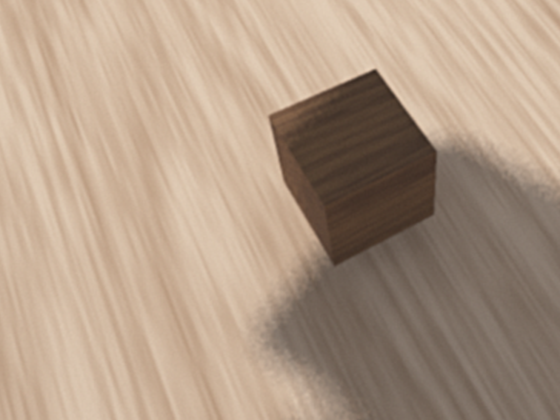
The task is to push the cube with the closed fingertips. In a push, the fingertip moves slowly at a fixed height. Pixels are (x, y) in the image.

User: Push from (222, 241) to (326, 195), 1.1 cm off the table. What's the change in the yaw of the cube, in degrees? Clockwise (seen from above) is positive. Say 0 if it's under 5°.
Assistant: 0
